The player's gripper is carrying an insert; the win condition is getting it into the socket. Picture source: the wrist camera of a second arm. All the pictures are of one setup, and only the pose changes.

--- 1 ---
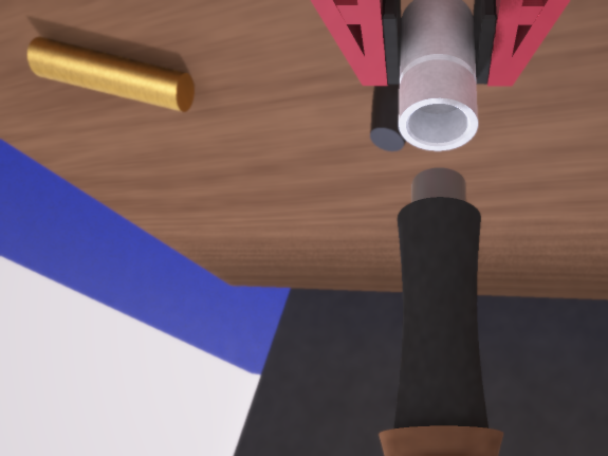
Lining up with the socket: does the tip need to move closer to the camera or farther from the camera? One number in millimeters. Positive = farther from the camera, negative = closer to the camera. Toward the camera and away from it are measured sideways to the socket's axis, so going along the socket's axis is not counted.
0.0

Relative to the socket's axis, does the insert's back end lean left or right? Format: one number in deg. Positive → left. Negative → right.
0

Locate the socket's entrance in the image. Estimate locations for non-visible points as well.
(438, 126)

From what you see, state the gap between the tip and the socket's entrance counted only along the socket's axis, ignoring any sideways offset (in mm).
11.4 mm

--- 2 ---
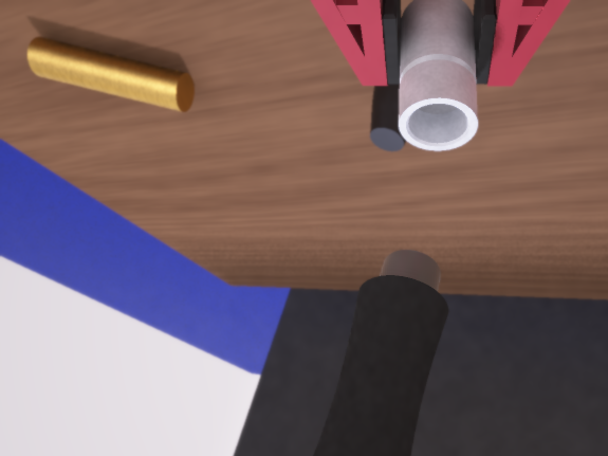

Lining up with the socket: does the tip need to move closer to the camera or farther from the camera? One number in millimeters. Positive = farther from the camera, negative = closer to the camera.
1.4

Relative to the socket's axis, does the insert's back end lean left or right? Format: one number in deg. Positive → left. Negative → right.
11

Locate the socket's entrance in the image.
(438, 126)

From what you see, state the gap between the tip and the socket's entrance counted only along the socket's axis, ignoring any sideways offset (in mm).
27.5 mm

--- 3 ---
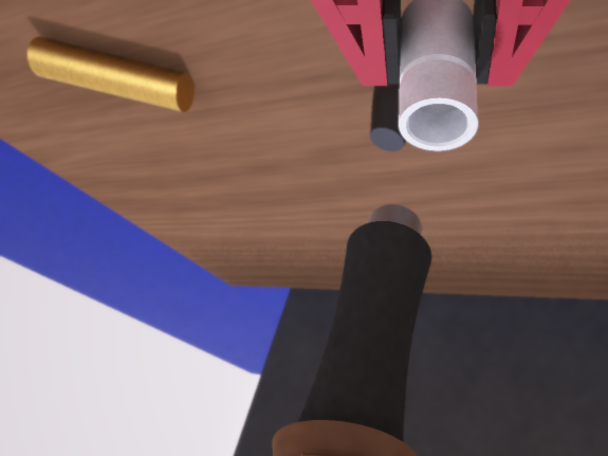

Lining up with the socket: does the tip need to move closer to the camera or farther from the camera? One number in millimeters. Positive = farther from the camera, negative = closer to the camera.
-2.6

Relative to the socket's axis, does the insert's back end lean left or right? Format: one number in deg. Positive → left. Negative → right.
7

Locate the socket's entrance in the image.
(438, 126)

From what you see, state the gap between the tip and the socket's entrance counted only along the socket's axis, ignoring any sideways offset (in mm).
17.9 mm

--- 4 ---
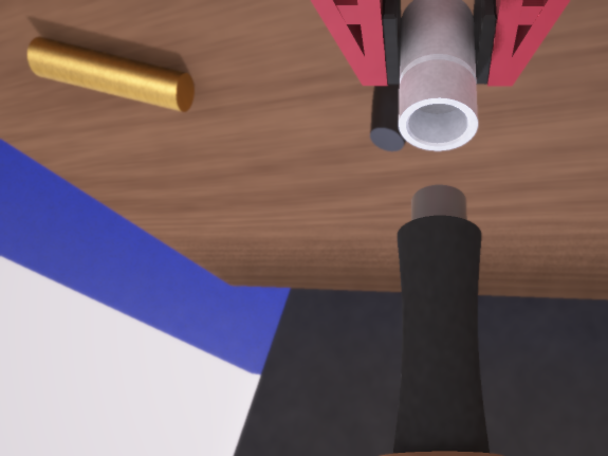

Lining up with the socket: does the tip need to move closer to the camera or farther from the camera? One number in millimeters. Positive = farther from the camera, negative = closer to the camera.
0.0

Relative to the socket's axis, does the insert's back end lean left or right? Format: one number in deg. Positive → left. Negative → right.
0

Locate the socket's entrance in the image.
(438, 126)

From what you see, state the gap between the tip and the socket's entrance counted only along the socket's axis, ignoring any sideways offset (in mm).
14.6 mm

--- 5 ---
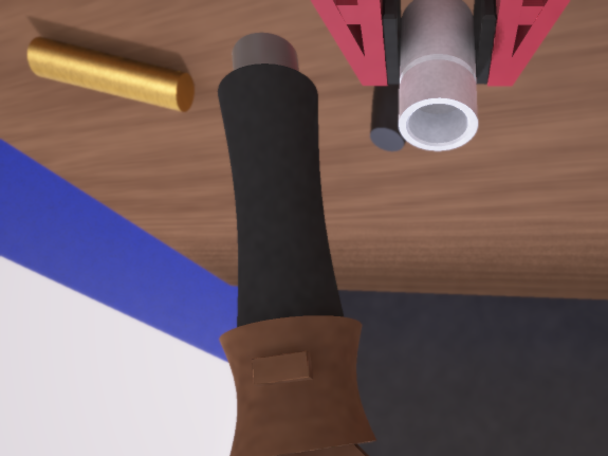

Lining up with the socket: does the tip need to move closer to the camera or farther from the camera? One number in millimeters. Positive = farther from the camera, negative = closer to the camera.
12.7

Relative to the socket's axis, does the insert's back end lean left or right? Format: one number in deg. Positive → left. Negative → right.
-9

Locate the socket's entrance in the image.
(438, 126)

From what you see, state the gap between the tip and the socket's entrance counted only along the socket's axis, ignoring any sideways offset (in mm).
1.0 mm

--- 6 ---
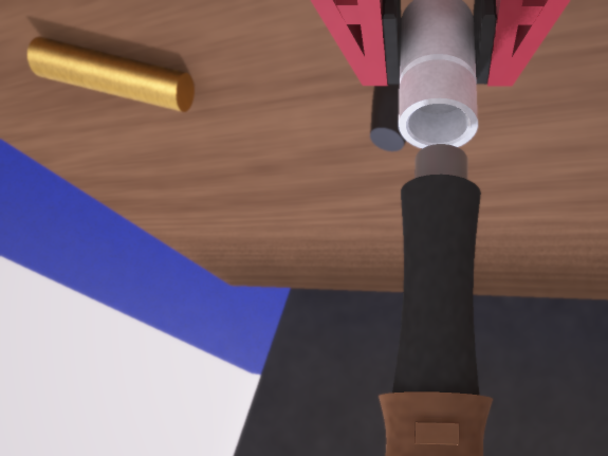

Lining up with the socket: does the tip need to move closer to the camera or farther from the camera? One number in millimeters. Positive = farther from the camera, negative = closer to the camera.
-1.5

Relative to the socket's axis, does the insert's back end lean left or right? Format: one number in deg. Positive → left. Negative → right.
2

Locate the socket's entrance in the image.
(438, 126)

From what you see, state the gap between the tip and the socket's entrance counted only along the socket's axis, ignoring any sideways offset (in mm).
5.4 mm

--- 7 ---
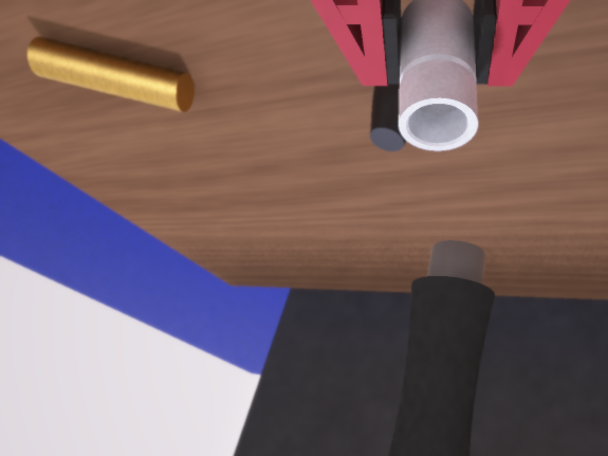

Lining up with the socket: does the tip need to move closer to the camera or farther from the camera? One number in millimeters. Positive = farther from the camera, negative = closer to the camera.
-3.2

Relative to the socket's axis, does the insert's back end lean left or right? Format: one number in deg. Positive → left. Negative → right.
9

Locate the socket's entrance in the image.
(438, 126)

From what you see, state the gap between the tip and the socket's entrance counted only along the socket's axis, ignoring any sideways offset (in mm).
22.4 mm
